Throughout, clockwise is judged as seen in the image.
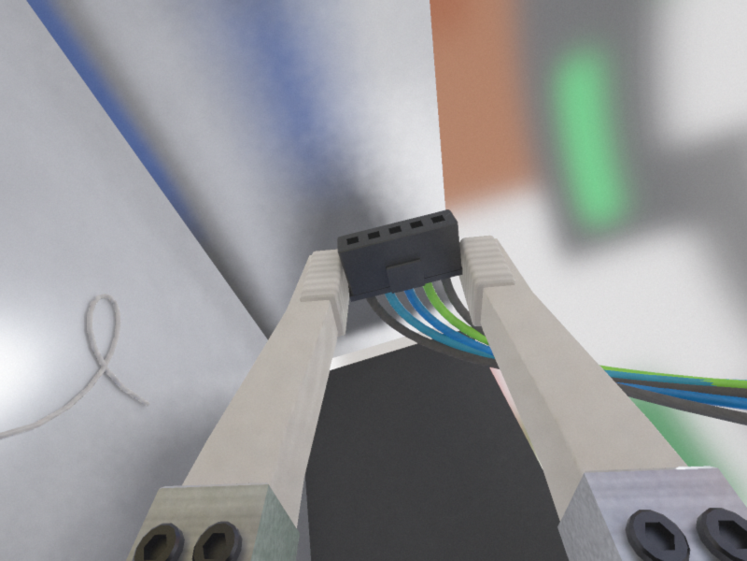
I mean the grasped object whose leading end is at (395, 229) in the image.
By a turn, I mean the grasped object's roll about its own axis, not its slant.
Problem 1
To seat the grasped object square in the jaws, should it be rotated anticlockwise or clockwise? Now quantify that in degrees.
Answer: clockwise, 8°
